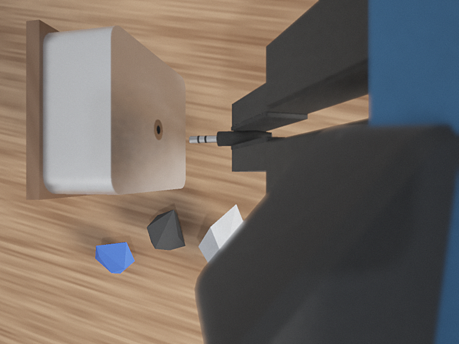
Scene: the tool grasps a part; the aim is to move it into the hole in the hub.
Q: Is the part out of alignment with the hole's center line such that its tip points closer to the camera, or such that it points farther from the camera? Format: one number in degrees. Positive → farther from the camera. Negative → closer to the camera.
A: 0
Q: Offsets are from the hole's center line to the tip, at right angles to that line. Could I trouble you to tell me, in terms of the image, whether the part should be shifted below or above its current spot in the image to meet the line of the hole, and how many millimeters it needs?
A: Above, 4.8 mm
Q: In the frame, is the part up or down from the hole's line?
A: It's down from the line in the frame.
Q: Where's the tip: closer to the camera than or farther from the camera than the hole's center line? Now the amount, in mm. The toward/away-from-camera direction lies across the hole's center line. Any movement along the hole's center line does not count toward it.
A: 18.9 mm farther
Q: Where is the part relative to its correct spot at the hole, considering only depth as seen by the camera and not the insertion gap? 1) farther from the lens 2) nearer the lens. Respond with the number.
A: 1
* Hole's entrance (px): (158, 129)
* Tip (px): (189, 139)
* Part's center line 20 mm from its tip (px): (231, 138)
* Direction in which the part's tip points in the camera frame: [-0.97, 0.00, 0.23]
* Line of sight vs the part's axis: 71 deg
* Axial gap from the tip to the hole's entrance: 7.2 mm
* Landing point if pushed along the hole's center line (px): (175, 140)
